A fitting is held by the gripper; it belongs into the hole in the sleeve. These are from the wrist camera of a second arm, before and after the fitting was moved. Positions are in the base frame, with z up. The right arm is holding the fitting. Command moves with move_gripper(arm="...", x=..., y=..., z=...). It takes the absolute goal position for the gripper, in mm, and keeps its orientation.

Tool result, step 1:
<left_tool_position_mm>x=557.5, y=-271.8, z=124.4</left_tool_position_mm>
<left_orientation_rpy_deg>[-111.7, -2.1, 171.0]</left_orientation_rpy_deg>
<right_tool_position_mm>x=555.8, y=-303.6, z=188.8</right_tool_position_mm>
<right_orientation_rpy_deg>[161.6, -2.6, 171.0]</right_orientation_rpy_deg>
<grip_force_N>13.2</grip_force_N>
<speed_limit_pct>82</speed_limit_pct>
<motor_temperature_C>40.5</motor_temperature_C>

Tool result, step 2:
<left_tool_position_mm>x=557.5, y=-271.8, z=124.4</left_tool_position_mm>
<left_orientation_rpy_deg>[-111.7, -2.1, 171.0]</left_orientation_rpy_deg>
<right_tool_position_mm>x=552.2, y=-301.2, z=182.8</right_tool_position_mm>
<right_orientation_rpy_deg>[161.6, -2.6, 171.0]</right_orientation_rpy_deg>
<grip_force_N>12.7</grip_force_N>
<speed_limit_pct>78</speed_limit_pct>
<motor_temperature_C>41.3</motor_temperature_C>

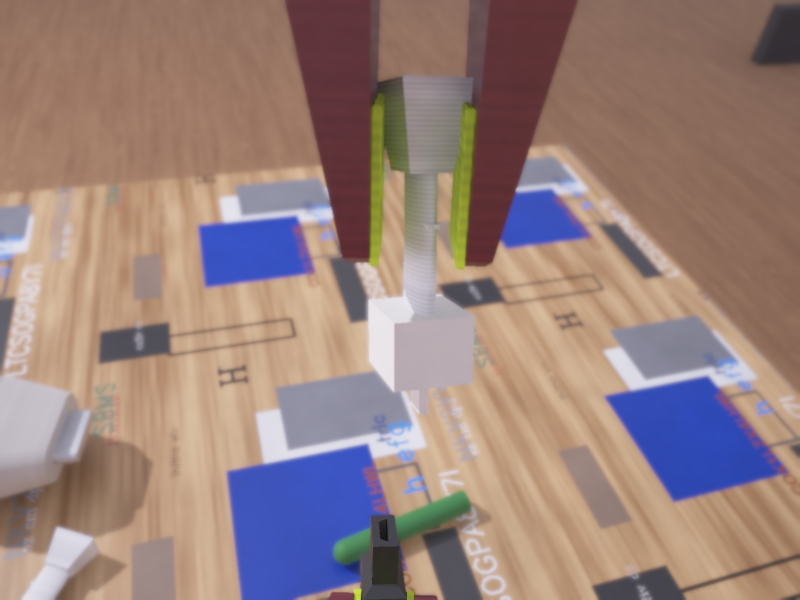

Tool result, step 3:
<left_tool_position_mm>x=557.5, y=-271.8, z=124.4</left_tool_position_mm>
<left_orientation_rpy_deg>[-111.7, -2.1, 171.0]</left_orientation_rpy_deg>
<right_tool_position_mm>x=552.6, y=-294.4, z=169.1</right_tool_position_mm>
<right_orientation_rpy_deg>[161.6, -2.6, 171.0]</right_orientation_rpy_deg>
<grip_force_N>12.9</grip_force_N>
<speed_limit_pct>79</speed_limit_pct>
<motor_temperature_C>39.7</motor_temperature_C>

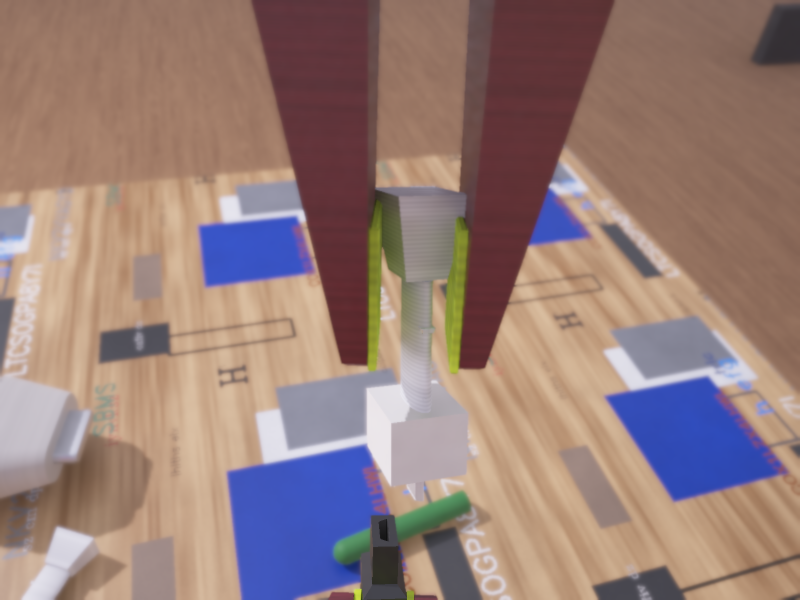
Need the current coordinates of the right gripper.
x=552.6, y=-294.4, z=169.1
